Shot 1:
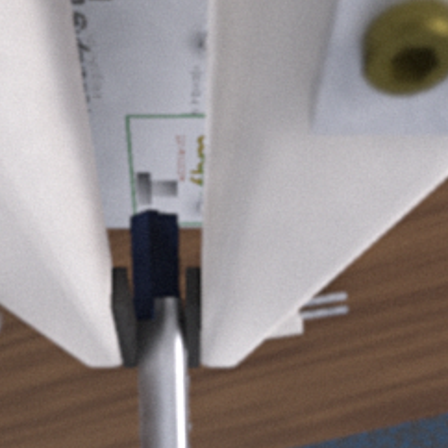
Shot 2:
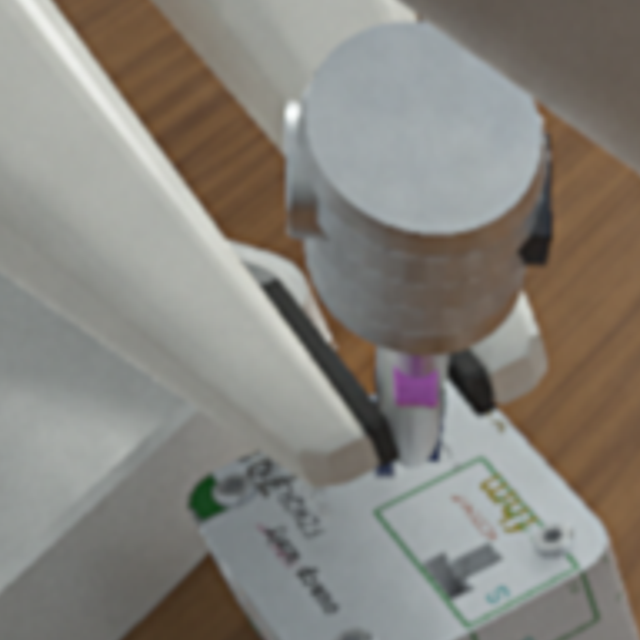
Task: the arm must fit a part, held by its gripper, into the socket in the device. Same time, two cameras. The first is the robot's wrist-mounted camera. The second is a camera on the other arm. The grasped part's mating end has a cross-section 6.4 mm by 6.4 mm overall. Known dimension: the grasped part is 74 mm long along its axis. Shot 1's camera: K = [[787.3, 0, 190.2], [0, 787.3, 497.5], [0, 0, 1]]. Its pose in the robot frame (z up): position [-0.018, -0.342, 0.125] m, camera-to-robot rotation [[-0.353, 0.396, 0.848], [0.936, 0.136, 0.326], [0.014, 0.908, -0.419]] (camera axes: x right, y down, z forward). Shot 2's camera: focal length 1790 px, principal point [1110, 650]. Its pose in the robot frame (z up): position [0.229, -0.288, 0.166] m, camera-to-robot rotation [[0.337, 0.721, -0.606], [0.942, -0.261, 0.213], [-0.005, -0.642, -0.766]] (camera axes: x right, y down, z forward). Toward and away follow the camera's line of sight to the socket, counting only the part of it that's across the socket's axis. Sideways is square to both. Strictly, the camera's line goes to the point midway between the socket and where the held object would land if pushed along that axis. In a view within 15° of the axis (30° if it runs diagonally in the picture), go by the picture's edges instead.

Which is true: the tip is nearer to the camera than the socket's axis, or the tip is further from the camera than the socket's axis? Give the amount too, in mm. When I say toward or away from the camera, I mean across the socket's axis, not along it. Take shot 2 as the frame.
6.9 mm further

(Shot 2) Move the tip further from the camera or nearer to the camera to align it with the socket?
nearer

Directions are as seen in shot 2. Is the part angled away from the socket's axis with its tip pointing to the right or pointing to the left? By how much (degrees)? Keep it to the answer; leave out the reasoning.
8° left

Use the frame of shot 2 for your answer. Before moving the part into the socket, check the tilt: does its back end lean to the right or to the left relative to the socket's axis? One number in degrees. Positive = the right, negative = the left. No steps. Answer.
8

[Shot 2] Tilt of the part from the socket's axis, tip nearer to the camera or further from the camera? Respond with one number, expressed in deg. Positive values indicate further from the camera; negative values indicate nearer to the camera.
34

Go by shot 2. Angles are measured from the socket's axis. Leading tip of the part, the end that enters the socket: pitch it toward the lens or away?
Toward the lens

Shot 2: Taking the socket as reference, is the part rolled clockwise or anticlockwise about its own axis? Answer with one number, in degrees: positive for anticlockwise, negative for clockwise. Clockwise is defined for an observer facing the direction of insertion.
-29

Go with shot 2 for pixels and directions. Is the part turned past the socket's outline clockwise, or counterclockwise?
clockwise
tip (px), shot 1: [156, 213]
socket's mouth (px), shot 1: [156, 188]
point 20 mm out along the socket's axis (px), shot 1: [155, 281]
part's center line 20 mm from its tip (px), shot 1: [160, 343]
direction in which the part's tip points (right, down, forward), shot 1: [-0.03, -0.99, -0.17]
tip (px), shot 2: [407, 449]
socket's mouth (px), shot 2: [466, 566]
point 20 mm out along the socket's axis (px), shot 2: [411, 433]
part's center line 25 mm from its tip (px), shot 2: [411, 367]
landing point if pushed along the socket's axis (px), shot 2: [440, 530]
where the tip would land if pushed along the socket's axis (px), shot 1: [157, 155]

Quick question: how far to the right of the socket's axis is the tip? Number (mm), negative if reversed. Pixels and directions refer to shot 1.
0.1
